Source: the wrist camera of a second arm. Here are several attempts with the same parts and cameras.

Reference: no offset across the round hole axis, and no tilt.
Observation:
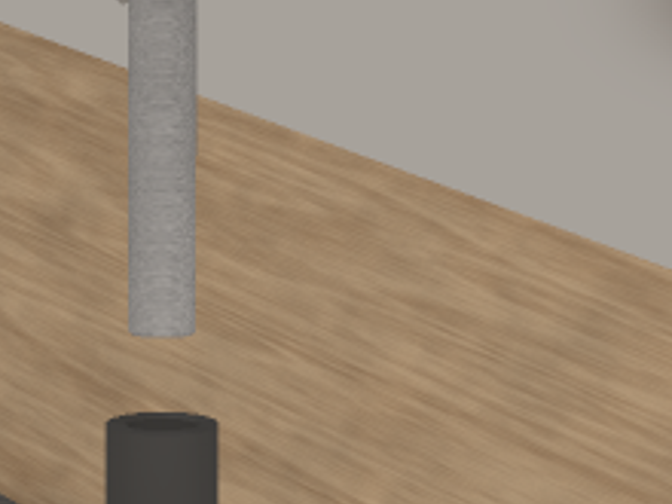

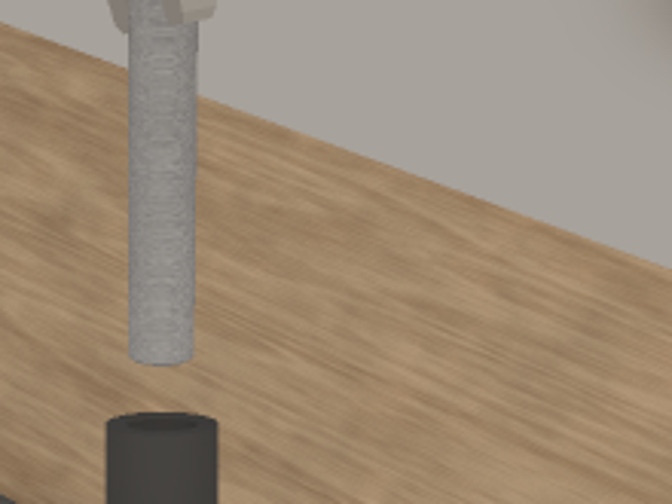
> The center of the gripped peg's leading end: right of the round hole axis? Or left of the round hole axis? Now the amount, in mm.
0 mm

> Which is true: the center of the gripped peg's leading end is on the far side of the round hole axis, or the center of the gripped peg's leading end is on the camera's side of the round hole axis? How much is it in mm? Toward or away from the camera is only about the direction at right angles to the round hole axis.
4 mm to the far side

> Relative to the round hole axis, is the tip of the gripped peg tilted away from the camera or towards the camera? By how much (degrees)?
8° away

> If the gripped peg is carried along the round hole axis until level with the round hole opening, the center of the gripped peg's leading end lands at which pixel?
[161, 416]

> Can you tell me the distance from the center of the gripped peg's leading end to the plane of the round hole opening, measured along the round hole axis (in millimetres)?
8

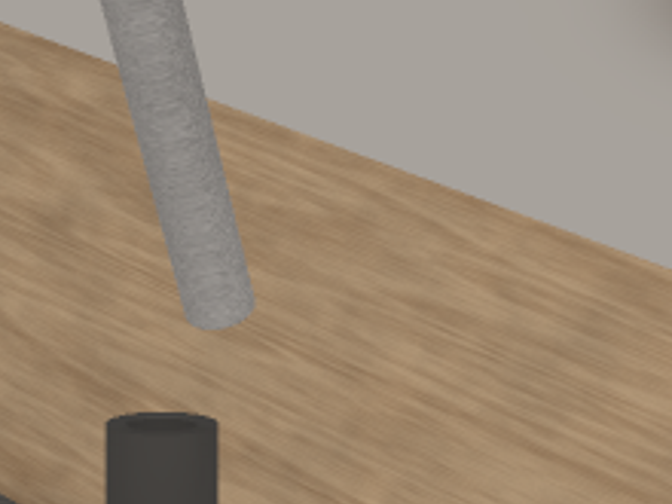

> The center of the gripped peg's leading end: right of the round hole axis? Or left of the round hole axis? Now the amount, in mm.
7 mm right

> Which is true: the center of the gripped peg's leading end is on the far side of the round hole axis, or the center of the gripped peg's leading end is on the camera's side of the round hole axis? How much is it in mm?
9 mm to the camera's side

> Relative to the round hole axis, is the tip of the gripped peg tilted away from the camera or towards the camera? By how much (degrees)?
25° away

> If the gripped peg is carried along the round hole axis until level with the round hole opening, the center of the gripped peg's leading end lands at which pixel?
[220, 438]

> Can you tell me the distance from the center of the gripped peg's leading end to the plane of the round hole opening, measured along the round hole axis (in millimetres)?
16

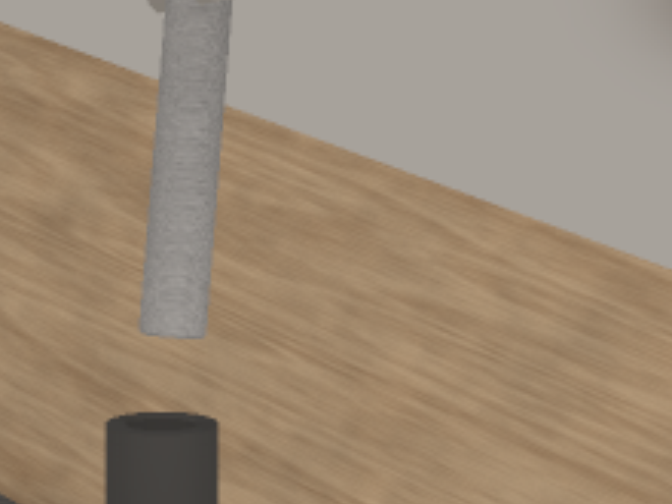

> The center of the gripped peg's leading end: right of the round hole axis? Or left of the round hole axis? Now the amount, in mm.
1 mm right

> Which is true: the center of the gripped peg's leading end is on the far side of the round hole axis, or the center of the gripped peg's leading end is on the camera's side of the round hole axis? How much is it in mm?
1 mm to the far side

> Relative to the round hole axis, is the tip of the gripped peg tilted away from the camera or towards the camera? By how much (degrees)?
5° towards

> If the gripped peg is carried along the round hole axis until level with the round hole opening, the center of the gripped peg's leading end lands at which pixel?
[172, 421]

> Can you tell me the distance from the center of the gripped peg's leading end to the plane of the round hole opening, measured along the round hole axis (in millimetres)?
11
